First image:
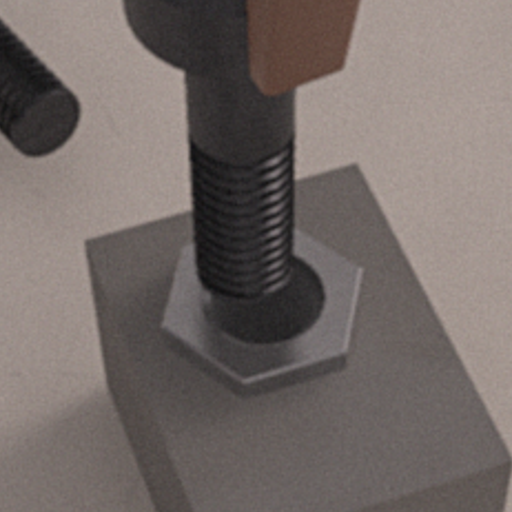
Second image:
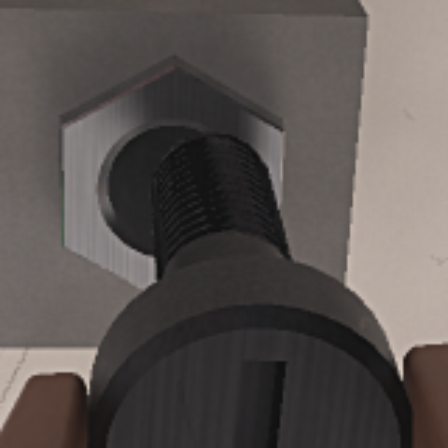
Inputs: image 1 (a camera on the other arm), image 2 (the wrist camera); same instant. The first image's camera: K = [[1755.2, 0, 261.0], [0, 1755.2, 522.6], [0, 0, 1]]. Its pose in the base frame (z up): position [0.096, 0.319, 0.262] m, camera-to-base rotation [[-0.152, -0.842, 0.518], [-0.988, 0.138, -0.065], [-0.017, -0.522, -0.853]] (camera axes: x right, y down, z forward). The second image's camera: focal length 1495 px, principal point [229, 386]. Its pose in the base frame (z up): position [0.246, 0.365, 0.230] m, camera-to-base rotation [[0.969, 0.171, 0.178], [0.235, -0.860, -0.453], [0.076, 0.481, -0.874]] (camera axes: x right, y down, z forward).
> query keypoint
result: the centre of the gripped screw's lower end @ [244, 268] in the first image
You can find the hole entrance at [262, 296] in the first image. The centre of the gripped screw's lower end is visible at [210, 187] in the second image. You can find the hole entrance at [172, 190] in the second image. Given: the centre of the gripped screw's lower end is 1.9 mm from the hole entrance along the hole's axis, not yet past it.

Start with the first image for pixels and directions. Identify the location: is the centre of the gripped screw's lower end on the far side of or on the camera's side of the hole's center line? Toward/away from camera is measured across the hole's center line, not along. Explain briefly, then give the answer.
The first image: leading end at [244, 268], hole at [262, 296]
The second image: leading end at [210, 187], hole at [172, 190]
Let g be the gap along the axis, d the offset away from the first image's camera, and s the offset to the right in the first image
s ≈ -2.8 mm
In the first image it looks 4.5 mm out along the axis: 0.63 g + 0.78 d + 0.01 s = 4.5
In the second image it looks 5.0 mm across the axis (right is positive): 0.9 d - 0.44 s = 5.0
Solving: g = 2.0 mm, d = 4.2 mm
=> far side
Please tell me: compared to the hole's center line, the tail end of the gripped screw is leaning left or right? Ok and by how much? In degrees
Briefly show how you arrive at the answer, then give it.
Leading end at [244, 268]
50 mm back along its center line: [239, 26]
If it were straight, that would be at [234, 26]
The difference has a component of 4.4 px right
At about 7.5 px/mm, that's 4.4 / 7.5 = 0.6 mm
Its tail end leans asin(0.6 / 50) = 1° that way, so its leading end points left
=> 1° right
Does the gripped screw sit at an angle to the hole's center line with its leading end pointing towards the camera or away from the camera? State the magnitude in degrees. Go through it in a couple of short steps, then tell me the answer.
Leading end at [244, 268]
50 mm back along its center line: [239, 26]
If it were straight, that would be at [234, 26]
The difference has a component of 0.3 px towards the camera
At about 5.29 px/mm, that's 0.3 / 5.29 = 0.1 mm
Its tail end leans asin(0.1 / 50) = 0° that way
=> 0°
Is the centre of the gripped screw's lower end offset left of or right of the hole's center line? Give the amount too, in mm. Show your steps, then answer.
Leading end at [244, 268], hole at [262, 296]
Gap along the axis ≈ 1.9 mm
Pushed straight in, it lands at [244, 276]
Its miss has a component of 17.6 px left
Scale that way ≈ 6.33 px/mm
Offset = 17.6 / 6.33 = 2.8 mm
=> 2.8 mm left
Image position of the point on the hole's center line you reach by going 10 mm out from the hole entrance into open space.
[261, 255]
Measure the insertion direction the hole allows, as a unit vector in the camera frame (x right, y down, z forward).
[0.02, 0.52, 0.85]
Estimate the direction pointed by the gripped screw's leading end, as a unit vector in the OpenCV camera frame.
[0.00, 0.52, 0.85]
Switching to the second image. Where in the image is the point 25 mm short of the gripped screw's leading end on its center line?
[223, 267]
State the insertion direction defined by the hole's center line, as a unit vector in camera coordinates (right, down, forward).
[-0.08, -0.48, 0.87]
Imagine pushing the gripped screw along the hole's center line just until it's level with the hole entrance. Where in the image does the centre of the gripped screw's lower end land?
[209, 181]
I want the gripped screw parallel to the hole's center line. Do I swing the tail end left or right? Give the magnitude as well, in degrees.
0°
